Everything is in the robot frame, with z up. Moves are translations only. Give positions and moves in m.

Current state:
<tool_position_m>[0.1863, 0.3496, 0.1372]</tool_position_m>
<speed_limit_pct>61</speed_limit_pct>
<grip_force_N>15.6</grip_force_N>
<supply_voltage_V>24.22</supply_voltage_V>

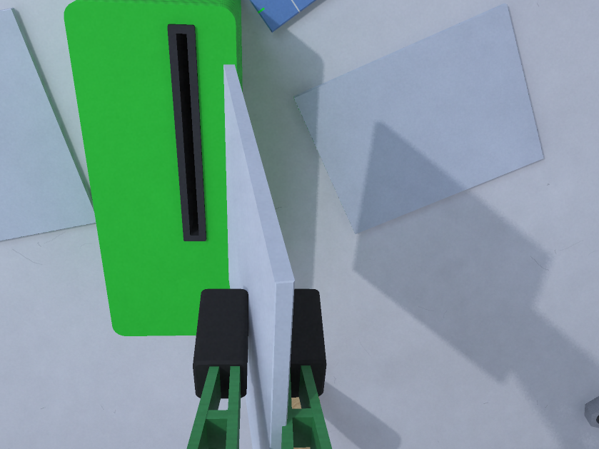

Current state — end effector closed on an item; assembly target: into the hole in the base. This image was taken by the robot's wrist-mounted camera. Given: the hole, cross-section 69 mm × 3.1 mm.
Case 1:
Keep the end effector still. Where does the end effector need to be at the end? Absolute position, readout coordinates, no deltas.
[0.1863, 0.3496, 0.1372]
